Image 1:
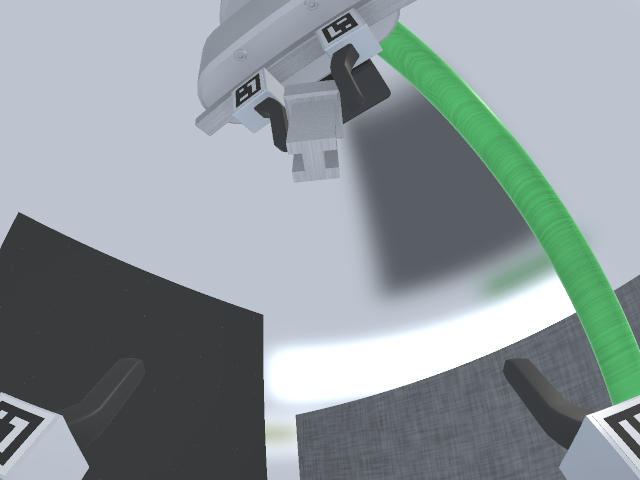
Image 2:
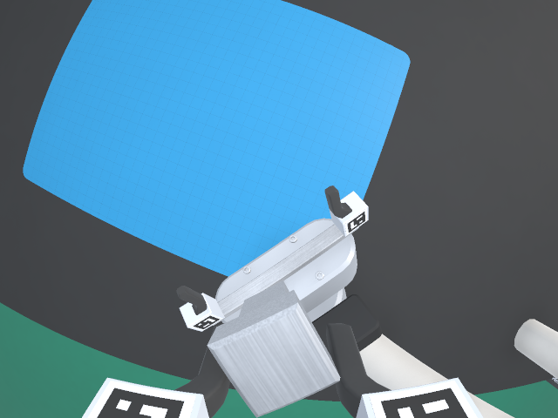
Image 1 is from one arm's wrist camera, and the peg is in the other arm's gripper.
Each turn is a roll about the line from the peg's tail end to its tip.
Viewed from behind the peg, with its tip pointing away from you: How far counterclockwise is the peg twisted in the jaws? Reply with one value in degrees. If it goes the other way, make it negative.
28

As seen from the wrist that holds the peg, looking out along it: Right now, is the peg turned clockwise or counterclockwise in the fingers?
counterclockwise

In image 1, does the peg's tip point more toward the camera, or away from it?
toward

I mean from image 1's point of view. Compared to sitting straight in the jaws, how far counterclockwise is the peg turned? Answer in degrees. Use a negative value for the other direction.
-28

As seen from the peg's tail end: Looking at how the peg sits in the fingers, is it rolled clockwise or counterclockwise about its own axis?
counterclockwise
